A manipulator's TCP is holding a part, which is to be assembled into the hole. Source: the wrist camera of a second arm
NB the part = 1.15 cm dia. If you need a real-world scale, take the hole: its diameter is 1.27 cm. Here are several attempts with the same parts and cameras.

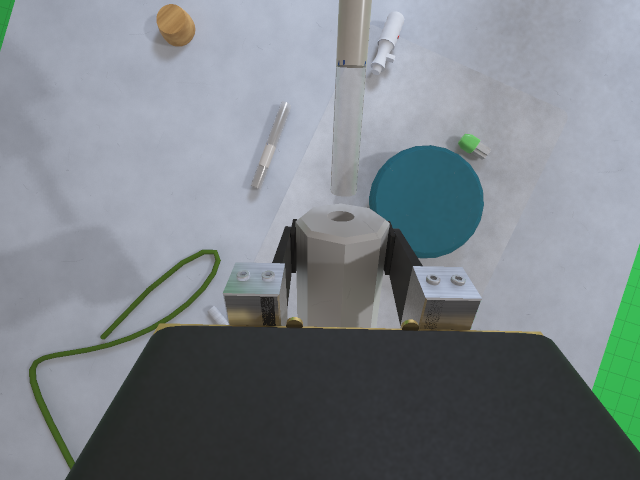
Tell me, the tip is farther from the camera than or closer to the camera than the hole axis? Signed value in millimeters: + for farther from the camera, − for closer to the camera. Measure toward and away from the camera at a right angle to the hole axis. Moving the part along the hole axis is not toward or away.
-1.6

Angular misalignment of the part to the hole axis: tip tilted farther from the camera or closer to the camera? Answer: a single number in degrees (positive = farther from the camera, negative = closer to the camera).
-3.1

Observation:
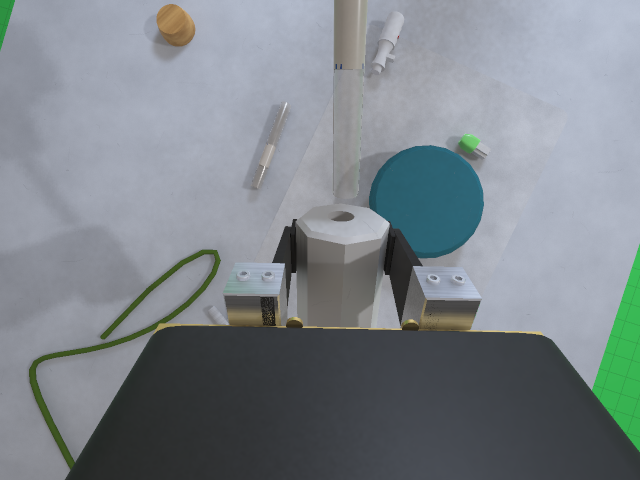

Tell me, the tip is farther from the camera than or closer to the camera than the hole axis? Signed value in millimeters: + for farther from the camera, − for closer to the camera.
-1.0

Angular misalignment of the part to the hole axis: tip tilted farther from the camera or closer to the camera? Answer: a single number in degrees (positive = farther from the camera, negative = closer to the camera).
0.6

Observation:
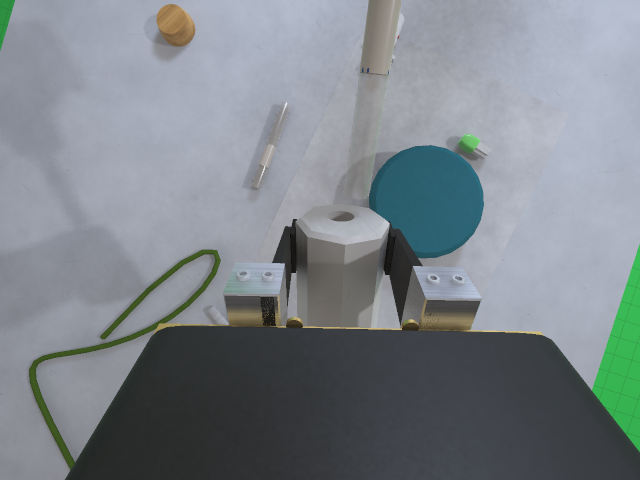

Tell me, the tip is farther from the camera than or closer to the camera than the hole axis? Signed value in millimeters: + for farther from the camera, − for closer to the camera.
2.2

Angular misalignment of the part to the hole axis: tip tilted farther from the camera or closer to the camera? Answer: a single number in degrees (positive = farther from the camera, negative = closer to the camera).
-1.1

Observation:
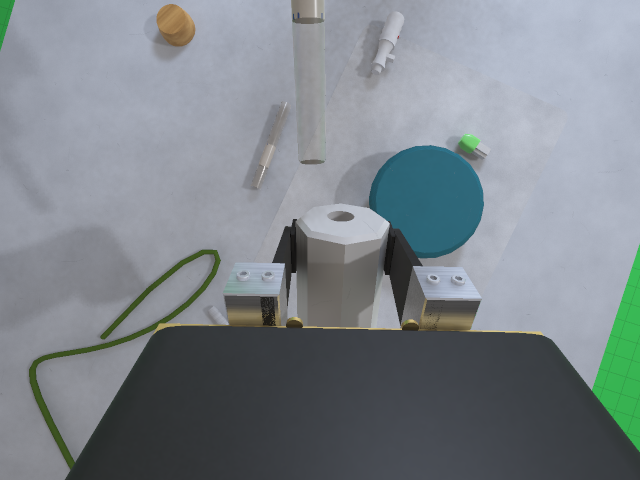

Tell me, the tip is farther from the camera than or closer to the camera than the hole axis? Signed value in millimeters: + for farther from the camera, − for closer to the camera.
-3.3

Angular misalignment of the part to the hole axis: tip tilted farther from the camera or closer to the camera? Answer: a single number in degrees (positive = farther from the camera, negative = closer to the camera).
-1.9

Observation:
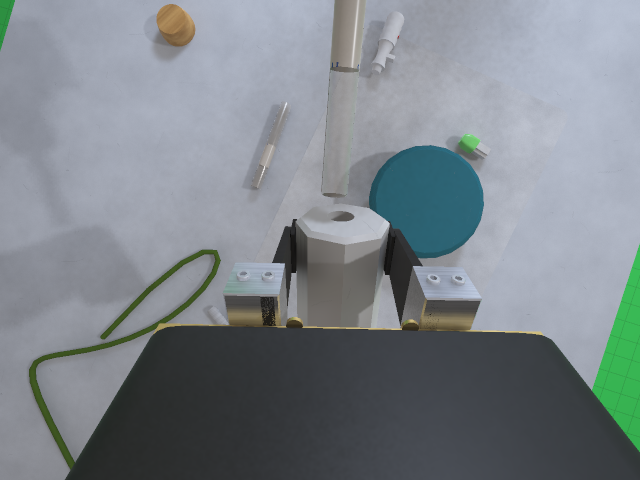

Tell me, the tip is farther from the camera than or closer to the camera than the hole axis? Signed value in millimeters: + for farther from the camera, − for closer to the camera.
-3.2

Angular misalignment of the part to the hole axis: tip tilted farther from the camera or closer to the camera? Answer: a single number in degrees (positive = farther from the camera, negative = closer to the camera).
-7.9
